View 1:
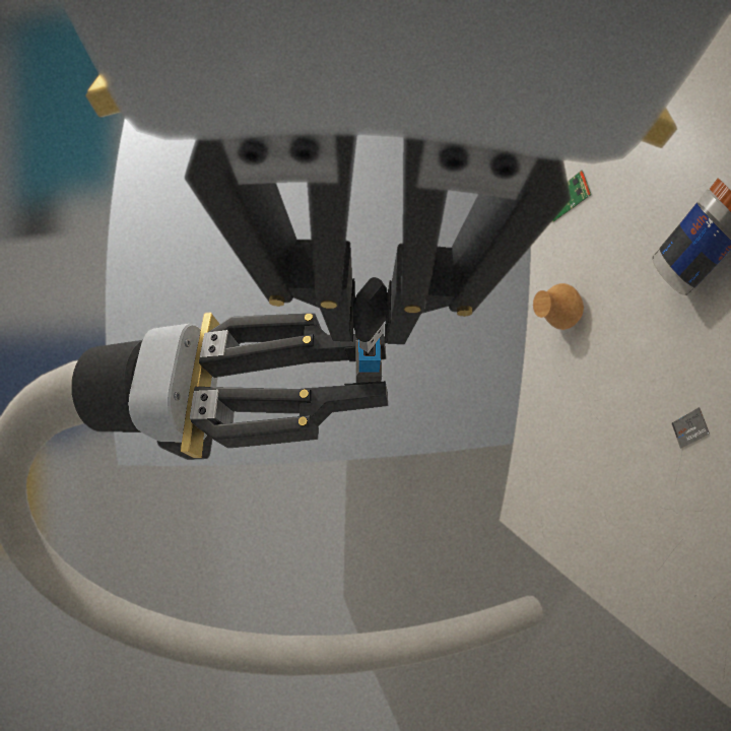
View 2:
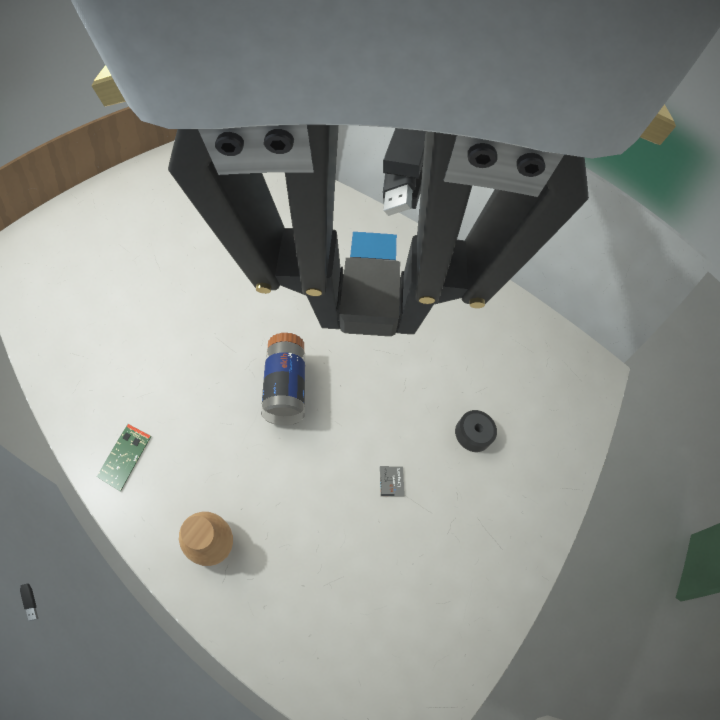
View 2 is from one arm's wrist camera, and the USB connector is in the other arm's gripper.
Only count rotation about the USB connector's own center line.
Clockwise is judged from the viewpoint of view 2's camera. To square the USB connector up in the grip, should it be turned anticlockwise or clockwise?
Clockwise

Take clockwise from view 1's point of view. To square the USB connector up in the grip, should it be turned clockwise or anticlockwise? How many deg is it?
Anticlockwise, 32°
